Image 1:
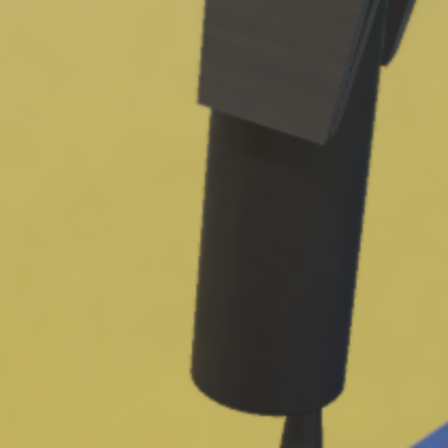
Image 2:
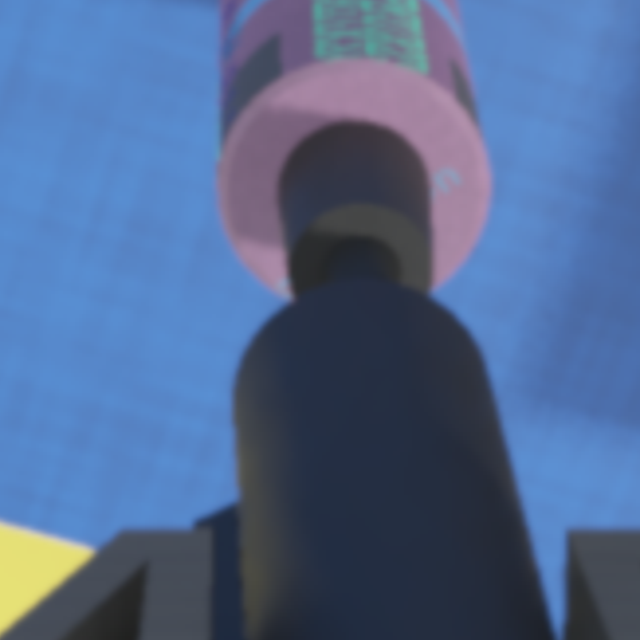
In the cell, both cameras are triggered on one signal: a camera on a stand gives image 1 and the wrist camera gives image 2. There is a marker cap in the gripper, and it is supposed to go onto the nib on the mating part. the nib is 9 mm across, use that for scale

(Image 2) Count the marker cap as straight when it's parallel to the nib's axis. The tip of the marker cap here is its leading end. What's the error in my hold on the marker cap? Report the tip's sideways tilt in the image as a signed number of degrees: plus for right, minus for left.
-1.8°
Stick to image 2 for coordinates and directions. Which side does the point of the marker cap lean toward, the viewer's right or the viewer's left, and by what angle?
The viewer's left, 1.8°
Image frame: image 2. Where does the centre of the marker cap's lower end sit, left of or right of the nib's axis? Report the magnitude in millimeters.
0.5 mm left
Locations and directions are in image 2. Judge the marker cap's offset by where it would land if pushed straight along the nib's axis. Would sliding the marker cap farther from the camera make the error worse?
Yes
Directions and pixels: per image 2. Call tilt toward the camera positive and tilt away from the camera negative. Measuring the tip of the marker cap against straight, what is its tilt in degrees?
-1.8°
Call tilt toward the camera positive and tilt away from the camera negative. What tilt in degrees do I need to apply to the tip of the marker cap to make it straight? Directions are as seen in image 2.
+1.8°
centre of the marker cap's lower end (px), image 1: (267, 379)
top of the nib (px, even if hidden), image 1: (305, 392)
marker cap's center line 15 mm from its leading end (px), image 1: (281, 226)
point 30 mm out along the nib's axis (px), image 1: (329, 68)
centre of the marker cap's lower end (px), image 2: (361, 399)
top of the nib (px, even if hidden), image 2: (366, 332)
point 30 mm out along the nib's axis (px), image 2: (390, 608)
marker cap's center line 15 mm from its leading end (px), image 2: (380, 520)
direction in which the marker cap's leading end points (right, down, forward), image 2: [-0.08, -0.43, 0.90]
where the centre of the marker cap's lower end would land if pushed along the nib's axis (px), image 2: (361, 395)
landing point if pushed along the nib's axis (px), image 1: (267, 383)
